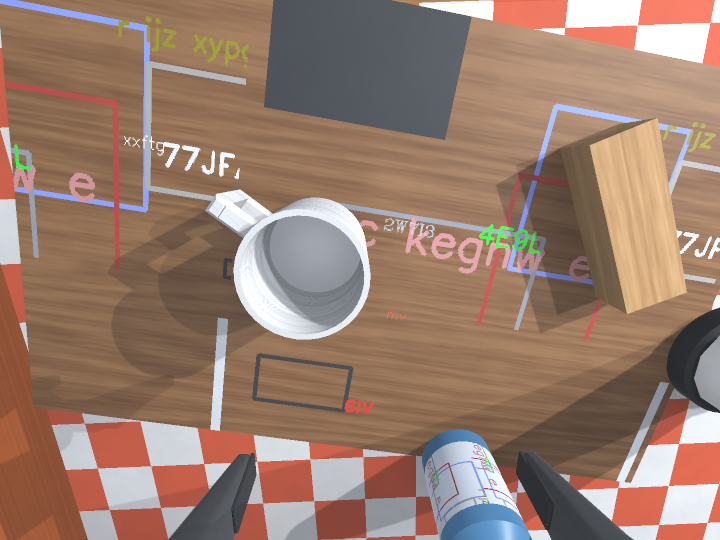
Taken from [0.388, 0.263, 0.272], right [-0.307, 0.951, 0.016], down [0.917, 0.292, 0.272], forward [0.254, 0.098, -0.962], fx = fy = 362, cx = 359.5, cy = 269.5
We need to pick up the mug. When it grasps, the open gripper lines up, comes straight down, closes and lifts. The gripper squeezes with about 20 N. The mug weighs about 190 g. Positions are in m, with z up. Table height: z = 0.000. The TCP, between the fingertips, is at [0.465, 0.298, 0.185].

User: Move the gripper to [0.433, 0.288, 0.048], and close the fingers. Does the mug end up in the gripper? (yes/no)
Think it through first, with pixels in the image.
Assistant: Open fingertips: [309, 250] and [430, 250]
Their height above the table: 0.048 m
Way in: clear.
The fingers overlap it by 0.030 m from their tips.
Width at the pads: 0.005 m
Once gripped, the pads press on it head-on.
Weight: about 190 g
Center of mass: [304, 253], 0.040 m horizontally from the middle of where it's gripped
The pads can hold that.
Answer: yes
